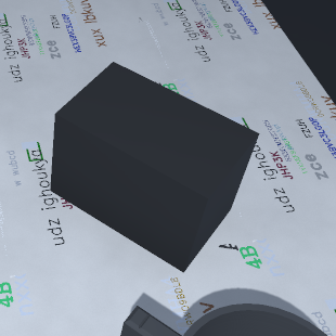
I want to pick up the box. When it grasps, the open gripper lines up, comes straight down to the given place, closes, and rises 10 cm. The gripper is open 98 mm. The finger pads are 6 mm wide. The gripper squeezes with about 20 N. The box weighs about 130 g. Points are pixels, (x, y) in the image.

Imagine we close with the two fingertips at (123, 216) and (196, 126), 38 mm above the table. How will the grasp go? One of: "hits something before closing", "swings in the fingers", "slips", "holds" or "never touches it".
holds
